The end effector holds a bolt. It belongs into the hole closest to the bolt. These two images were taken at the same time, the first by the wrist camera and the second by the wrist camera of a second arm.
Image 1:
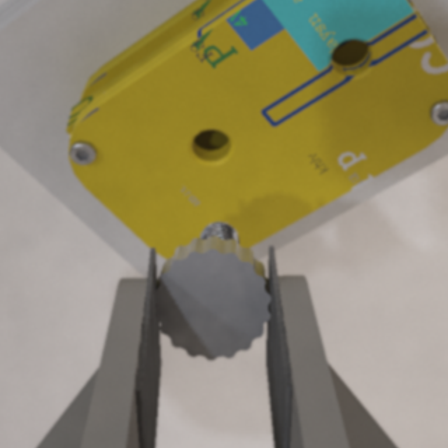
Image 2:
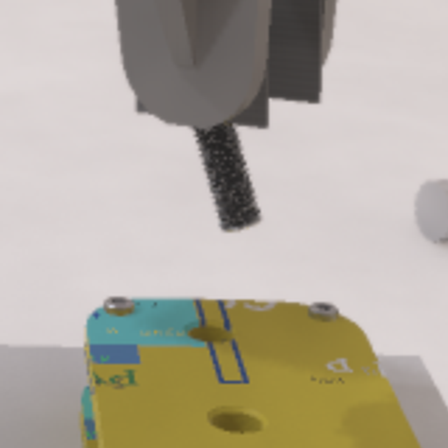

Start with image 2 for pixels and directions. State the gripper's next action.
Swing the bolt's rear end 21° to the right and 7° toward the viewer, pivoting on its leading end. Shift the bolt 0.0019 m to the right and 0.0021 m toward the viewer. Then guide it straight in.
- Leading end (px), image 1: (219, 239)
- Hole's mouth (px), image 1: (211, 147)
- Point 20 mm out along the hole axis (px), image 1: (212, 219)
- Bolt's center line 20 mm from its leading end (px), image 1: (212, 297)
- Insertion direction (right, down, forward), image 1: [-0.02, -0.52, 0.85]
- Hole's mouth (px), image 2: (237, 419)
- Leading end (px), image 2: (241, 225)
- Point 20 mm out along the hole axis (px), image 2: (250, 285)
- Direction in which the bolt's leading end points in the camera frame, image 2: [0.28, 0.94, 0.22]
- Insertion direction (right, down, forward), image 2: [-0.06, 0.93, 0.37]
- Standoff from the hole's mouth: 0.0276 m
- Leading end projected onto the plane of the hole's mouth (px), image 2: (224, 411)
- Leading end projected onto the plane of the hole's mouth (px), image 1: (216, 135)
